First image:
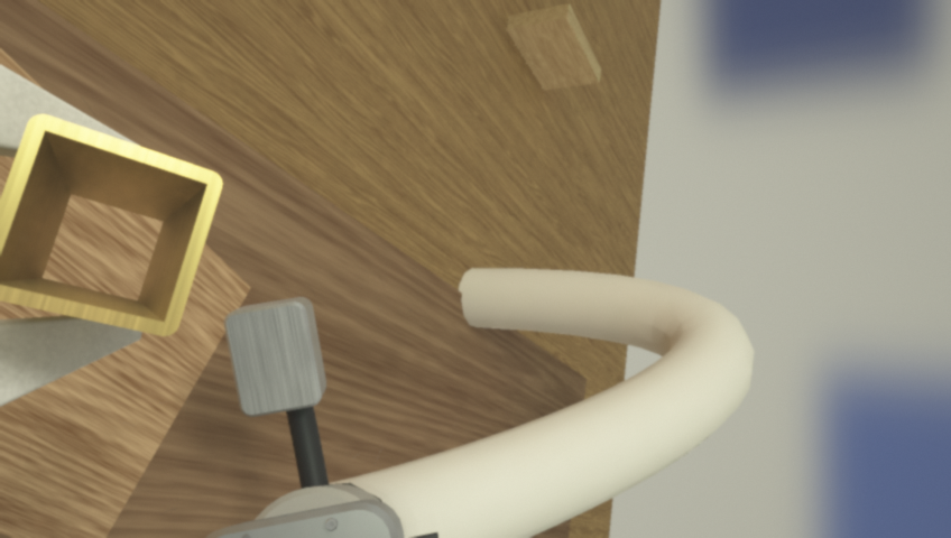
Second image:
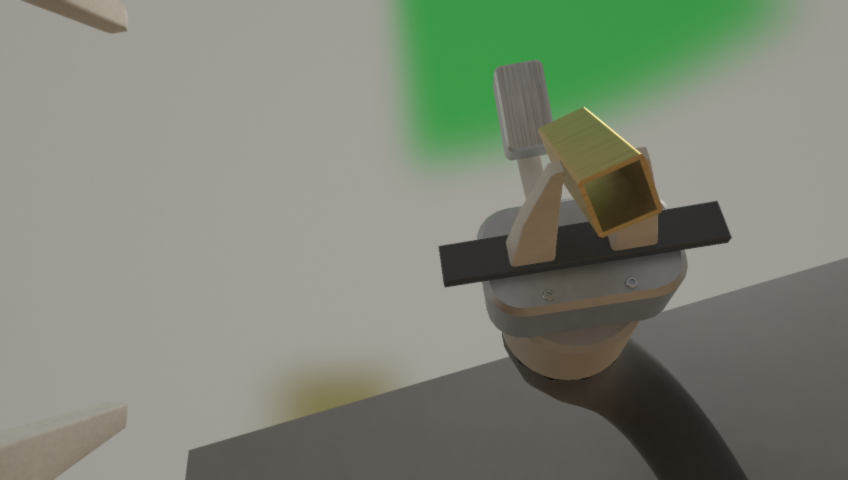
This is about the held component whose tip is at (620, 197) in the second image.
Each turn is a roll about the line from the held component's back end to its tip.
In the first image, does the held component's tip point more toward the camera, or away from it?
Away

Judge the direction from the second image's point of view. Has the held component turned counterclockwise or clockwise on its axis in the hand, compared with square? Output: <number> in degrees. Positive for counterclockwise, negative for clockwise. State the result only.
16.1

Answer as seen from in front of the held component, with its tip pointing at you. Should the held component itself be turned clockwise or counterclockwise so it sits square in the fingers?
Clockwise

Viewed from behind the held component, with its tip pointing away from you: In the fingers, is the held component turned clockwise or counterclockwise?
Clockwise
